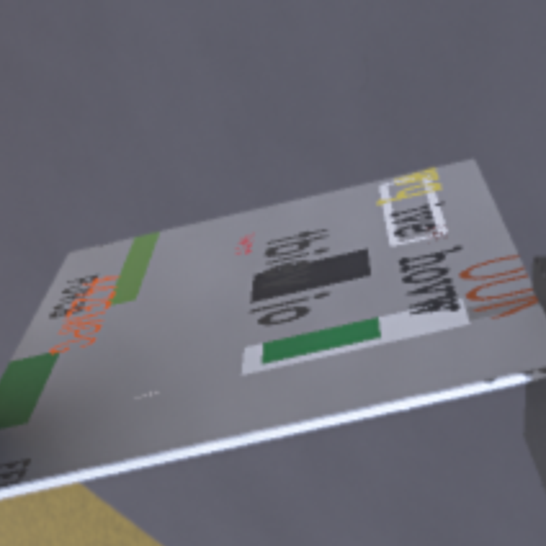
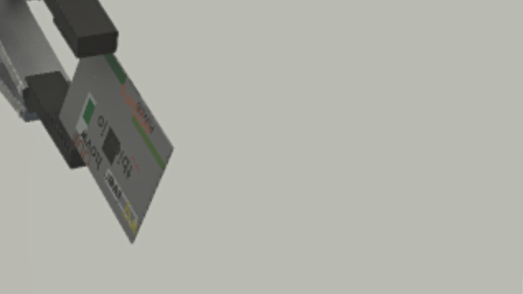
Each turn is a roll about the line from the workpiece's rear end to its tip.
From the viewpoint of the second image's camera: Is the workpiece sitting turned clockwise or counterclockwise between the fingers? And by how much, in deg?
13.9 degrees clockwise
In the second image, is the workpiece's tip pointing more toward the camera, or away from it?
Toward
